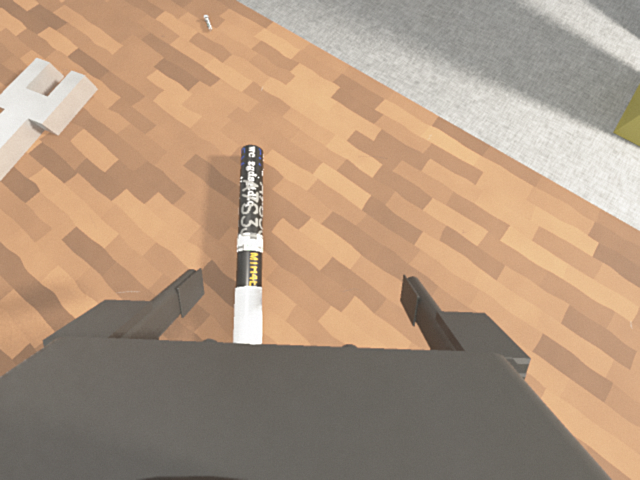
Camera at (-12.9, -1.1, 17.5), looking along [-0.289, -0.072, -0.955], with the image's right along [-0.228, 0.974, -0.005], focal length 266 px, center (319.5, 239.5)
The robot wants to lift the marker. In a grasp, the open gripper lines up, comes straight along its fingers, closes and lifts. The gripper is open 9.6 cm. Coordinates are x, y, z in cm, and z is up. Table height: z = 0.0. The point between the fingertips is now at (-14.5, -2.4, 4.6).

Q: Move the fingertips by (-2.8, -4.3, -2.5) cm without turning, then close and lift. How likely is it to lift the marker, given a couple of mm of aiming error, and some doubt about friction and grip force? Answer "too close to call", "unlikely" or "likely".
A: unlikely

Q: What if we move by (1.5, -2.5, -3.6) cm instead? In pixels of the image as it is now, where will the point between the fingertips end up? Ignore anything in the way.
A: (260, 306)

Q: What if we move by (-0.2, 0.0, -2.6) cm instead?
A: (305, 287)
